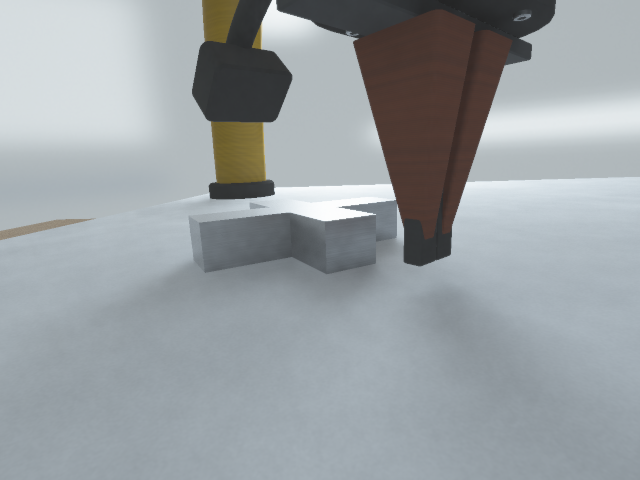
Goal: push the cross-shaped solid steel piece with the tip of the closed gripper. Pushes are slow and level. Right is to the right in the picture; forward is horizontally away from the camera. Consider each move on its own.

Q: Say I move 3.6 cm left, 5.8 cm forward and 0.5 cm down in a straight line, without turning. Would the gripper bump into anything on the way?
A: Yes

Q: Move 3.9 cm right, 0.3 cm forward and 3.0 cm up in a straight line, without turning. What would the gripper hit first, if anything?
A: Nothing

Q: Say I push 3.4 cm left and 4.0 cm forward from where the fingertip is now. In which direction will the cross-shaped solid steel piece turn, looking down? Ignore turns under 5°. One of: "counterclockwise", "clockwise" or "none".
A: none

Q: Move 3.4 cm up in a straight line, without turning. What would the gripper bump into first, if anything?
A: Nothing

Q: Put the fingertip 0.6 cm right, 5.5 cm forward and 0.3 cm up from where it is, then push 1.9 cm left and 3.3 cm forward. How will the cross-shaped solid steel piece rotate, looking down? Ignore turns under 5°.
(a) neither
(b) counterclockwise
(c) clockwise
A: b

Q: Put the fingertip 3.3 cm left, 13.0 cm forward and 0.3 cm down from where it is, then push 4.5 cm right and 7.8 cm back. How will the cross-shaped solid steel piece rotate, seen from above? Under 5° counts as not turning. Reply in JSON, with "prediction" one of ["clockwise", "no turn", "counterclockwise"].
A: {"prediction": "clockwise"}

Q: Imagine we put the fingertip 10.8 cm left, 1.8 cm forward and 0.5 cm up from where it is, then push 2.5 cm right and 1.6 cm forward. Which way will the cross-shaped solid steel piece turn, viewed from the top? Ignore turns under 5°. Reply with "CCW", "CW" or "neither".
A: neither

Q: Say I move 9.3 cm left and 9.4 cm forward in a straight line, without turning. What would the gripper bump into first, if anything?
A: The cross-shaped solid steel piece

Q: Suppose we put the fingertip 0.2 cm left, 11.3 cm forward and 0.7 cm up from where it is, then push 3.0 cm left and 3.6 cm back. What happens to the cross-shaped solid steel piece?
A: It slides, and turns clockwise by about 10° (seen from above).

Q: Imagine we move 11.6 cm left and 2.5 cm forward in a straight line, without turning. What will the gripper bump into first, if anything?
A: The cross-shaped solid steel piece

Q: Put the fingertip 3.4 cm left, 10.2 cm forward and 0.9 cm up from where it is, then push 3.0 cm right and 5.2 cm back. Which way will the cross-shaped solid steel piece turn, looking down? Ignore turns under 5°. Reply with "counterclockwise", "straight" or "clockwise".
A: clockwise

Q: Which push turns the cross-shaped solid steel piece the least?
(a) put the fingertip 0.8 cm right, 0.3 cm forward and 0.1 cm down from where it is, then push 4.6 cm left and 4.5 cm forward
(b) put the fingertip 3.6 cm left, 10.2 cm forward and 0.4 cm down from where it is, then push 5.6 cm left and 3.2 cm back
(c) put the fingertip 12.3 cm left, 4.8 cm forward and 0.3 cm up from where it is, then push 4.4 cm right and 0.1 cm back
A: (a)

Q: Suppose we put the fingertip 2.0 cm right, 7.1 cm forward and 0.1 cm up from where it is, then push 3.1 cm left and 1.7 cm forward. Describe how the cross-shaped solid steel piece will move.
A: It slides, and turns counterclockwise by about 20° (seen from above).

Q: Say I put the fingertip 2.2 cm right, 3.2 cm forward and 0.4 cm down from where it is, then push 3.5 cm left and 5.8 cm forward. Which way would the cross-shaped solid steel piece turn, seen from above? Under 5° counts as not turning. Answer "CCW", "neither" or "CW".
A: CCW
